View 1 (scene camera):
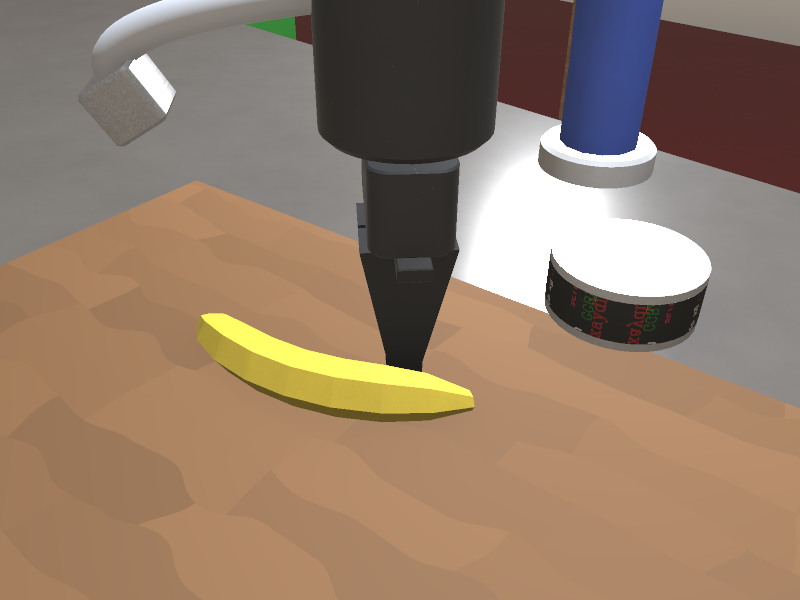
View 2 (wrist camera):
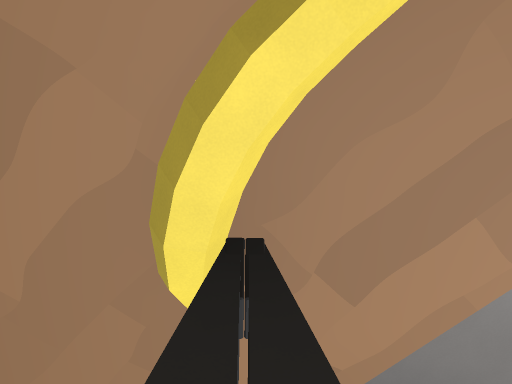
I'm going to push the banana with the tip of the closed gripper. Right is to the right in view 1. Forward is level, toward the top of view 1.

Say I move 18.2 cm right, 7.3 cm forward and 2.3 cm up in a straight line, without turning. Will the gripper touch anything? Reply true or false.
true
